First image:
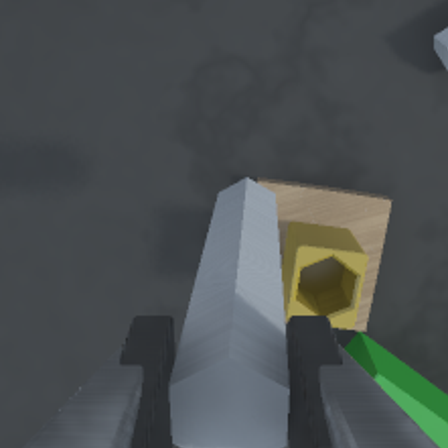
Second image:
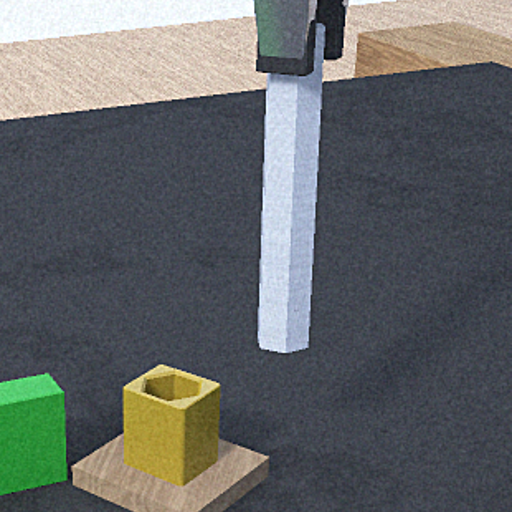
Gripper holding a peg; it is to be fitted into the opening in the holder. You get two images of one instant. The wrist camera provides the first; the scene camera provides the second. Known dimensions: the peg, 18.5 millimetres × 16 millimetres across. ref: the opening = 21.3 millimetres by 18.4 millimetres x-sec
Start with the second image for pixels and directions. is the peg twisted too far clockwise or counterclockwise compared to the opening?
counterclockwise
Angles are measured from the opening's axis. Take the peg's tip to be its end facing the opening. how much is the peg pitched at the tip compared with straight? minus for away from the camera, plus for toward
+3°
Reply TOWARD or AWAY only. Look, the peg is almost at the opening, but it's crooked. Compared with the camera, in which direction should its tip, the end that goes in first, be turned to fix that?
AWAY
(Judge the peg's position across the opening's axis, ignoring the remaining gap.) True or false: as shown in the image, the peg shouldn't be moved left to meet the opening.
False
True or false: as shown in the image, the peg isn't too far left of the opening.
True
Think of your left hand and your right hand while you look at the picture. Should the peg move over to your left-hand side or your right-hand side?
It should move over to the left-hand side.
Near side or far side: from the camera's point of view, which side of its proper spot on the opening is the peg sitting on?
Far side
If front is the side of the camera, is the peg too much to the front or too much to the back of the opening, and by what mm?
Too much to the back, 11.2 mm.
